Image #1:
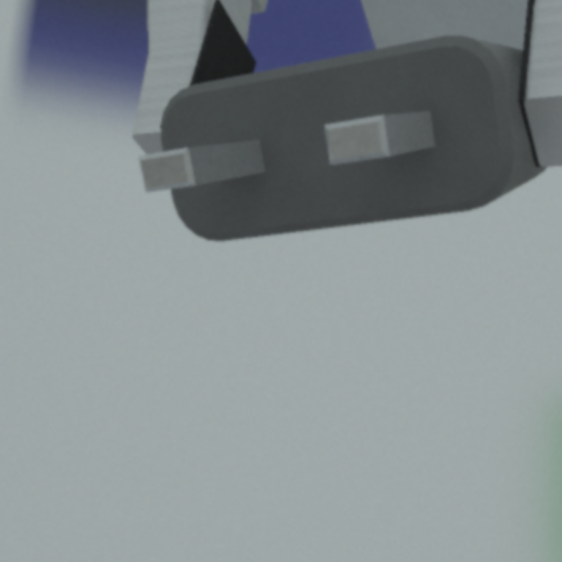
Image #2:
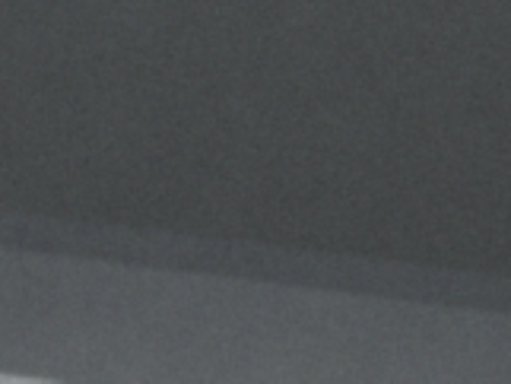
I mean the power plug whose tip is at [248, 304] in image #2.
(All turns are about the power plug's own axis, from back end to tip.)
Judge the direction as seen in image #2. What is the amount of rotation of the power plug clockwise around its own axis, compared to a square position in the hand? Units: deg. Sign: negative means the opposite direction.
4.1
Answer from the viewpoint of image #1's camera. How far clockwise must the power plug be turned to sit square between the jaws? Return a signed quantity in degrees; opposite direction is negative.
4.1
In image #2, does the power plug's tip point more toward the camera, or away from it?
away
